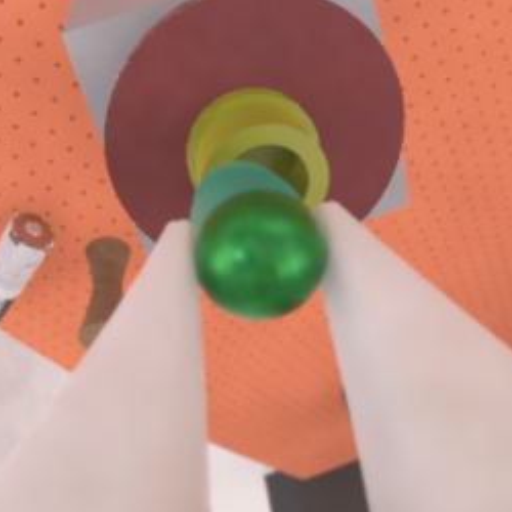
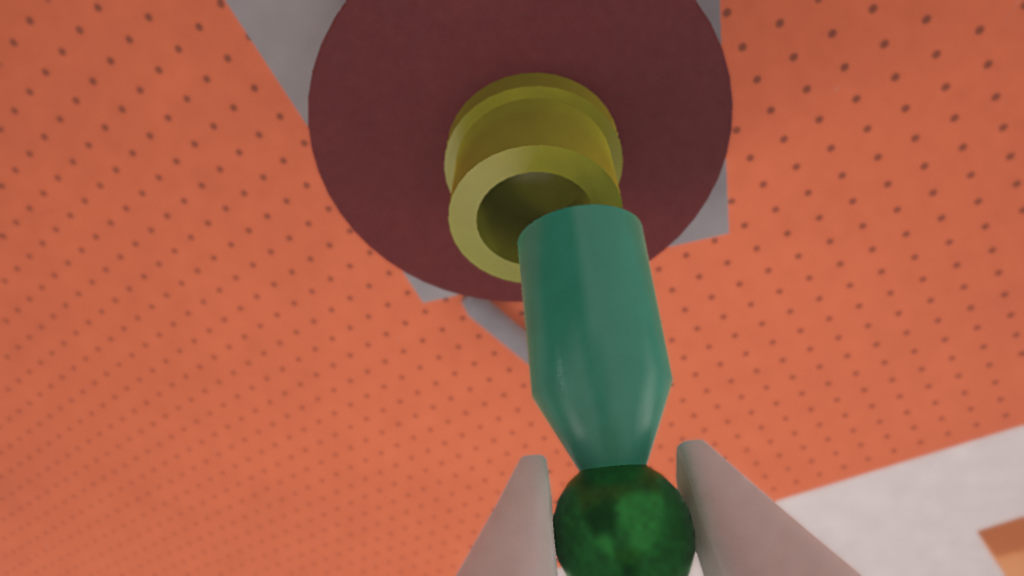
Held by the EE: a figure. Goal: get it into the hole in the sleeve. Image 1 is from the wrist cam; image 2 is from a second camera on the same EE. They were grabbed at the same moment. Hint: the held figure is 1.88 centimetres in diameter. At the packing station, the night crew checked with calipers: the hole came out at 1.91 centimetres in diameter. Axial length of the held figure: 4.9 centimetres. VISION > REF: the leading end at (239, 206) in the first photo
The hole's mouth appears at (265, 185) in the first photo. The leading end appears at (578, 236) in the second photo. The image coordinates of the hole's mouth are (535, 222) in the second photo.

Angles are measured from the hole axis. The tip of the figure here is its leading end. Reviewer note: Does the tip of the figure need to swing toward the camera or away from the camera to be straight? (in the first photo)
The tip needs to swing 21° toward the camera.
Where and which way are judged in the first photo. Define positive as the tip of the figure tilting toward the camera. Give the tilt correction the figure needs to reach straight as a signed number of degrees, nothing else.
21
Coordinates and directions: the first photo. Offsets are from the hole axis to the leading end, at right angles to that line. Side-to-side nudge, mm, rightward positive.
6.6 mm
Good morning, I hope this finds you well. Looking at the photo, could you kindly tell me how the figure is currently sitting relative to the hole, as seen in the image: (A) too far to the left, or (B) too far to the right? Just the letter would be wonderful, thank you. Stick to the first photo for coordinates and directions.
A
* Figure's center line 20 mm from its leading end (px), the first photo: (246, 224)
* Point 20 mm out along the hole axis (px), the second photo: (539, 315)
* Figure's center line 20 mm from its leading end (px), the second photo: (597, 364)
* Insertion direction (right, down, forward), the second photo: [0.00, -0.71, 0.70]
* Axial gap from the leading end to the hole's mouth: 5.5 mm
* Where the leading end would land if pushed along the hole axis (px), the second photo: (575, 214)
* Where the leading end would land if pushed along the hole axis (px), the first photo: (235, 193)
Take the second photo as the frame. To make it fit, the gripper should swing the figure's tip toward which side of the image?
Right
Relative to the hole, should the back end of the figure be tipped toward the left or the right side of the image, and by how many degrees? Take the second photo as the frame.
Toward the left side, 2 degrees
